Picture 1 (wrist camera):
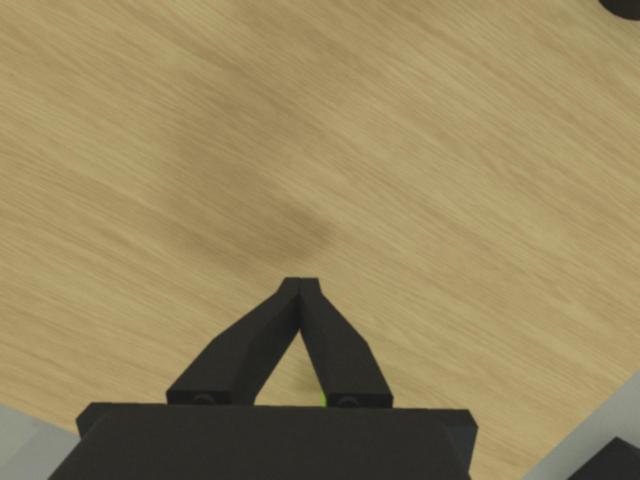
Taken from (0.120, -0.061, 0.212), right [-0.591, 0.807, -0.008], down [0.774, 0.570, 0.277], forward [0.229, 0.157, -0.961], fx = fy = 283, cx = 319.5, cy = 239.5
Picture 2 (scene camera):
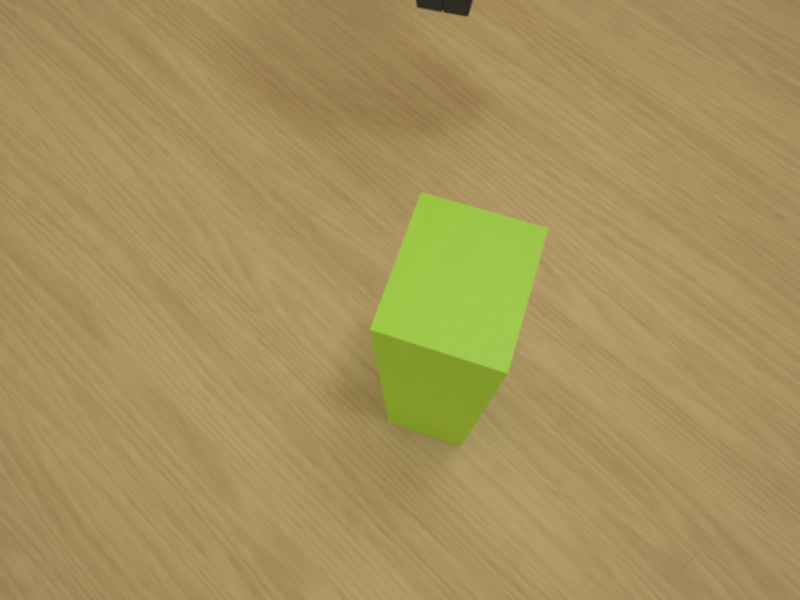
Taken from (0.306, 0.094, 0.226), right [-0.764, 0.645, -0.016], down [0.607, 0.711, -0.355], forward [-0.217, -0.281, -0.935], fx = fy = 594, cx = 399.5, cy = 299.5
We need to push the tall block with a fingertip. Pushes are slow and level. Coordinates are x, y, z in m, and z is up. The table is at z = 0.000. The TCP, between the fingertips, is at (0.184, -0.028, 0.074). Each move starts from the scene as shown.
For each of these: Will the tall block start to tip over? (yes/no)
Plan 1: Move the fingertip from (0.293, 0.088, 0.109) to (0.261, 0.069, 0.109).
yes
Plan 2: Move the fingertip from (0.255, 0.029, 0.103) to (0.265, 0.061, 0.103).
yes
